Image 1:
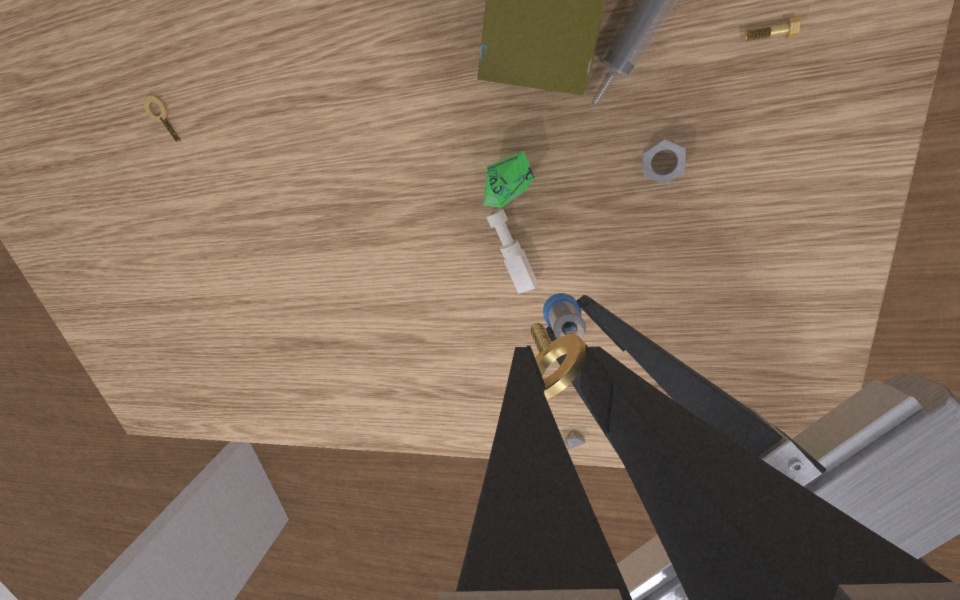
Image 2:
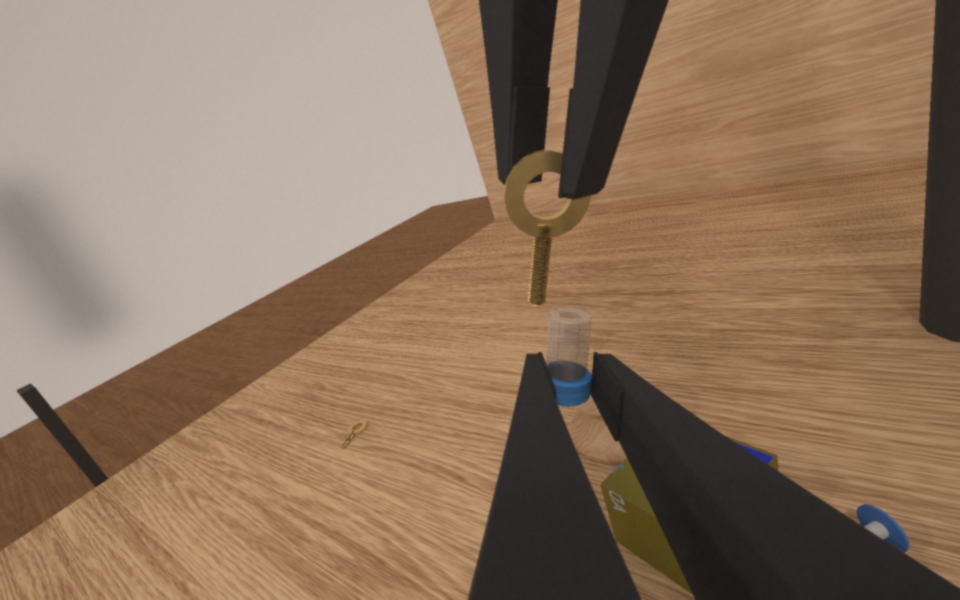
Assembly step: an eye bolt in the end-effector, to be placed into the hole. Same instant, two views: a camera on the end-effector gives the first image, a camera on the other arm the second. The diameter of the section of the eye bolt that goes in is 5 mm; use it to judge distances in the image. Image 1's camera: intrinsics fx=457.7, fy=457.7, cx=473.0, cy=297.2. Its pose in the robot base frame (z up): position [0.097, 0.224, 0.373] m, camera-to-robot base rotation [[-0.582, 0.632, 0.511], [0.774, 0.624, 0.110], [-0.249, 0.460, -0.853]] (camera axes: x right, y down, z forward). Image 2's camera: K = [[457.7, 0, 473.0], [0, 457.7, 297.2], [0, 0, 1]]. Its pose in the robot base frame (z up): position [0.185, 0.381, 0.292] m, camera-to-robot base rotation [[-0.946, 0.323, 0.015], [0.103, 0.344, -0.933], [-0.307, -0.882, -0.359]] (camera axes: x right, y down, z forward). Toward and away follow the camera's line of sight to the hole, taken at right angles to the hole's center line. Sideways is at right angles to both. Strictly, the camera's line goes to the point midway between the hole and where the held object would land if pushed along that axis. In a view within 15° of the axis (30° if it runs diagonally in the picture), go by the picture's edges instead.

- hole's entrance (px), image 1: x=569, y=328
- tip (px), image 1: x=537, y=329
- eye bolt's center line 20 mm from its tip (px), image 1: x=547, y=352
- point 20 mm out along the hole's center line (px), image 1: x=579, y=349
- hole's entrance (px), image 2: x=570, y=314
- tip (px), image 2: x=536, y=302
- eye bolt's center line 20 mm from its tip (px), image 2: x=543, y=232
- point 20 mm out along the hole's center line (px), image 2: x=576, y=239
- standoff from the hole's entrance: 0.3 mm
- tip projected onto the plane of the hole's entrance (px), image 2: x=536, y=303
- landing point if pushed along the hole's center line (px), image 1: x=537, y=328
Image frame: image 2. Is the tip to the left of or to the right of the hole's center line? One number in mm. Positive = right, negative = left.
-9.2
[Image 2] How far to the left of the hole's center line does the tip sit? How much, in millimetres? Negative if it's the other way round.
9.2
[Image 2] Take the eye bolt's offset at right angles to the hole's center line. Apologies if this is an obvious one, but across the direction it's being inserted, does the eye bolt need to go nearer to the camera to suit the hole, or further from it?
nearer
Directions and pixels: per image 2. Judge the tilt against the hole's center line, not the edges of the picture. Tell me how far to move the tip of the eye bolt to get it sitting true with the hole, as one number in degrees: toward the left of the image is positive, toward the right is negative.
-3°
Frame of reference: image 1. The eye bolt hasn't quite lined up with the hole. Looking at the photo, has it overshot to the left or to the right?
It has overshot to the left.
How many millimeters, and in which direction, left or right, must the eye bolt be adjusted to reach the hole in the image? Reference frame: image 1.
10.3 mm, right
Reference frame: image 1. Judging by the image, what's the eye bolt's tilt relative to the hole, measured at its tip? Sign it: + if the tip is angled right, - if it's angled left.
-3°
